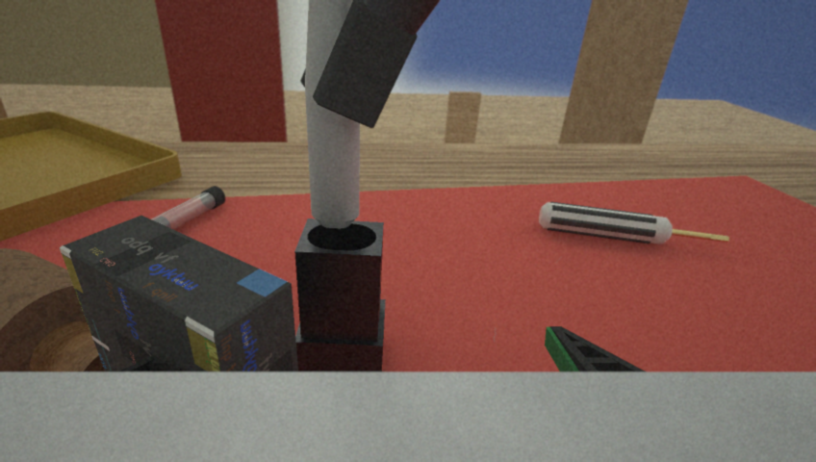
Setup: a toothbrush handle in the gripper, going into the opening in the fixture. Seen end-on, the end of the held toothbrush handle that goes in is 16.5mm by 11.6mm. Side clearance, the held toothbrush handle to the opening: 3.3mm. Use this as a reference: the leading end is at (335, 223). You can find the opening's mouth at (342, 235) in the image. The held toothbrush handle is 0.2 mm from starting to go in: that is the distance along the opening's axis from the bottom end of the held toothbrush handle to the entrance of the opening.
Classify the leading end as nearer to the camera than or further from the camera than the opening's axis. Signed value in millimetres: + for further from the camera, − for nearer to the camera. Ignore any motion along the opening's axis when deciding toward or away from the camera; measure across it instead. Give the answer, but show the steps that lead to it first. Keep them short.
Leading end at (335, 223), opening at (342, 235)
Gap along the axis ≈ 0.2 mm
Pushed straight in, it lands at (335, 223)
Its miss has a component of 12.3 px further from the camera
Scale that way ≈ 1.43 px/mm
Offset = 12.3 / 1.43 = 8.6 mm
=> 8.6
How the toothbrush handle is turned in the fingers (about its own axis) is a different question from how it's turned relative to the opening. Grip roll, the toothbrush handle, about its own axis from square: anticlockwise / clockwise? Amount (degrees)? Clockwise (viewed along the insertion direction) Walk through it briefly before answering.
Across its leading end, its midline runs from (321, 222) to (349, 224)
Square in the fingers, that would run from (321, 225) to (349, 221)
So it's rolled about 20° clockwise
=> 20° clockwise
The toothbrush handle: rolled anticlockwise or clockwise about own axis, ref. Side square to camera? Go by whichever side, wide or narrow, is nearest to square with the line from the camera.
clockwise
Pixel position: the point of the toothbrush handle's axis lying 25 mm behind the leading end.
(334, 155)
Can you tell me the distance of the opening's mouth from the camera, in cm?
15.3 cm
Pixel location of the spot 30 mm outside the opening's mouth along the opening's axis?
(341, 150)
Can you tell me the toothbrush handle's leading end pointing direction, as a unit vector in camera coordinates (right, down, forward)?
[-0.05, 0.87, 0.49]
